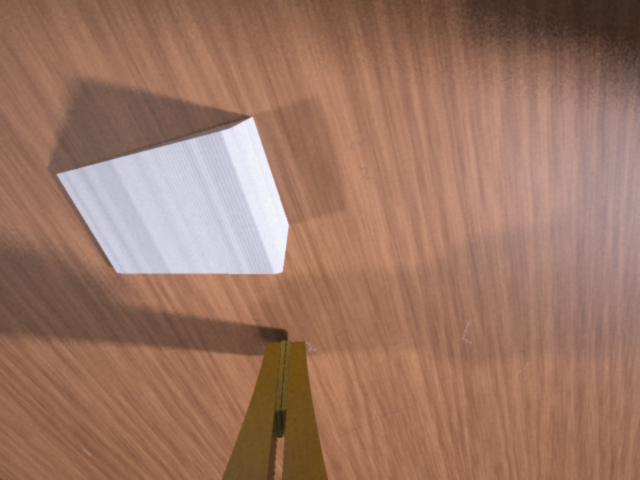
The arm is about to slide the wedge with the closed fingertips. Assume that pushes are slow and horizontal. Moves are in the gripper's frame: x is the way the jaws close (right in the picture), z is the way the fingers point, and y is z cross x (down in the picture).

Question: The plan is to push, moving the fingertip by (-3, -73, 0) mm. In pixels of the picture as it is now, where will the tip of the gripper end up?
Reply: (262, 164)

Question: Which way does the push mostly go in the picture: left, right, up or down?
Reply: up

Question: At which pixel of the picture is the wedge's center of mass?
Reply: (195, 203)

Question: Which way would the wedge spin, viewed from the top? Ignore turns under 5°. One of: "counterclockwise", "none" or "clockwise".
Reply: counterclockwise

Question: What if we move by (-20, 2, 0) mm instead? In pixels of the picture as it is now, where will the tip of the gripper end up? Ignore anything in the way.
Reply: (236, 358)

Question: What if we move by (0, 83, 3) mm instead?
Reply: (295, 473)
